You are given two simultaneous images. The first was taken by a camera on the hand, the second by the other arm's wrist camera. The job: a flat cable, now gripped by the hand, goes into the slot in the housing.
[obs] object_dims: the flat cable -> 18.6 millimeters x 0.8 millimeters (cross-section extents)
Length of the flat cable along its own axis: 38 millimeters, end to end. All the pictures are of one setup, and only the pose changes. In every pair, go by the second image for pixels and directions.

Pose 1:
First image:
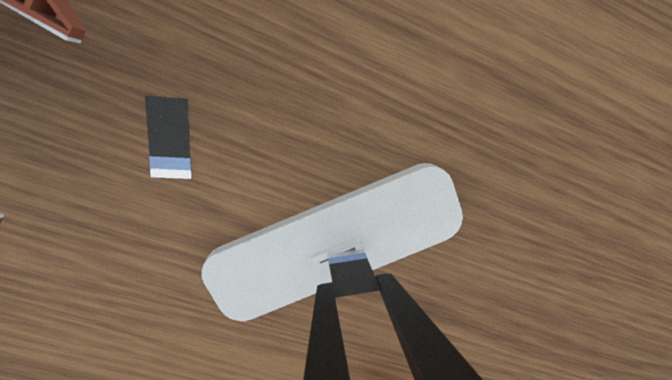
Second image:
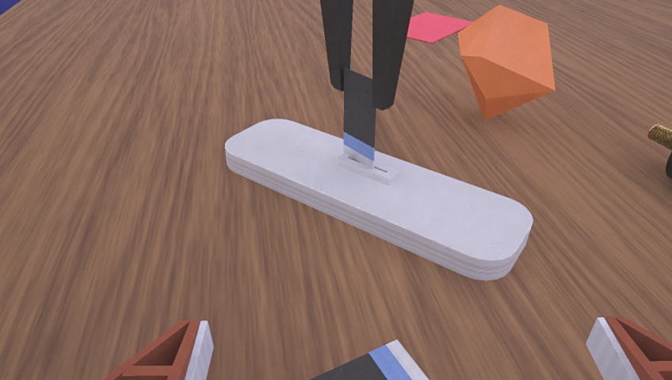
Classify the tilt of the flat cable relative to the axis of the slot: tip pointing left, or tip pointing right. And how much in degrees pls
1.6° right
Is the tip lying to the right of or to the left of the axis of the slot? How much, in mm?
4.0 mm left
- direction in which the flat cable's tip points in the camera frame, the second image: [0.01, 0.83, 0.56]

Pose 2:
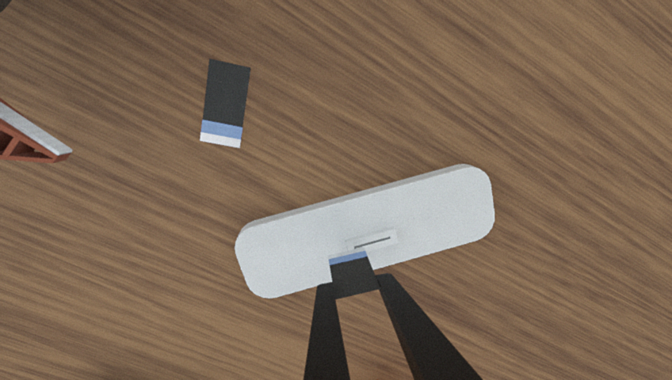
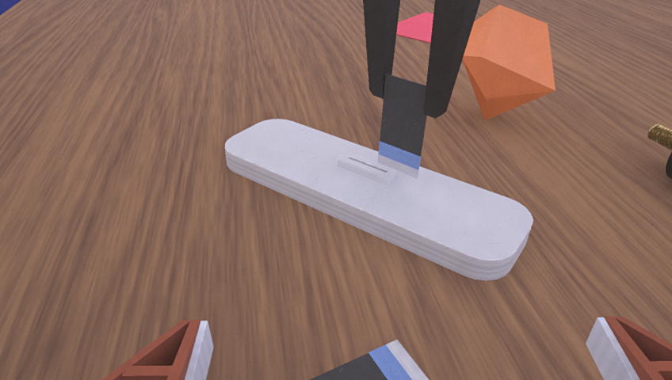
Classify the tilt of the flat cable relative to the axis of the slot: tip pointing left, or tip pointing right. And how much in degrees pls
0.5° left
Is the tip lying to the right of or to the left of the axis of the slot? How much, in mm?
12.3 mm right
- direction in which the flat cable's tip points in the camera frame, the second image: [-0.03, 0.82, 0.57]

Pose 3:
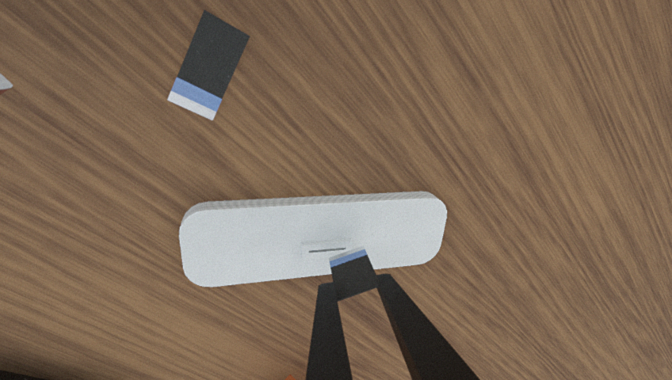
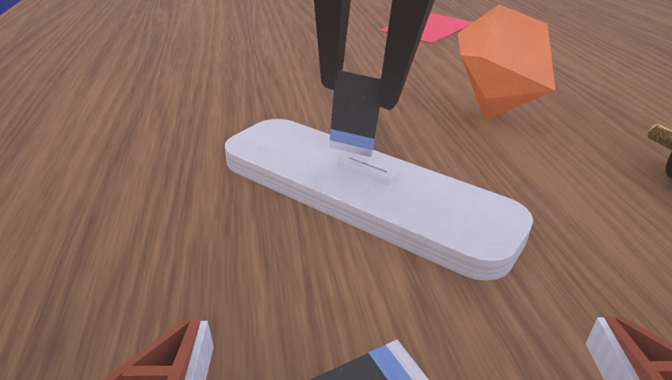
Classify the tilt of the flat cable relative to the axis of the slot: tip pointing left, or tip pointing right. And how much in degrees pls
3.7° left
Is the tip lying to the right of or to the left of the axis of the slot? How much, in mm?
7.5 mm left
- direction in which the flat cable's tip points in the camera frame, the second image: [-0.07, 0.69, 0.72]

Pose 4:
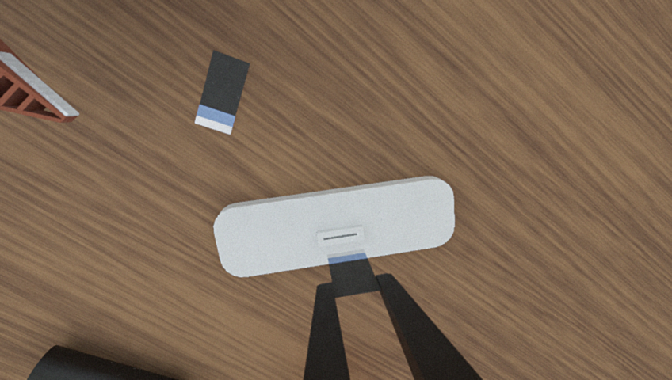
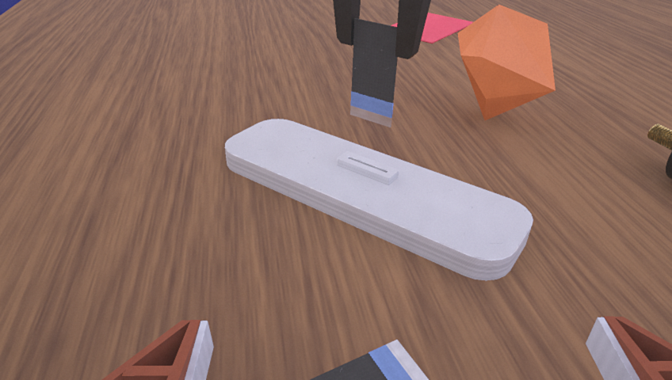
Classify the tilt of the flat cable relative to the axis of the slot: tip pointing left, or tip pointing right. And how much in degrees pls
0.0°
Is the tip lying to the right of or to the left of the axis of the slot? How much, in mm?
0.0 mm
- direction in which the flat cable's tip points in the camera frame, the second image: [-0.02, 0.82, 0.57]
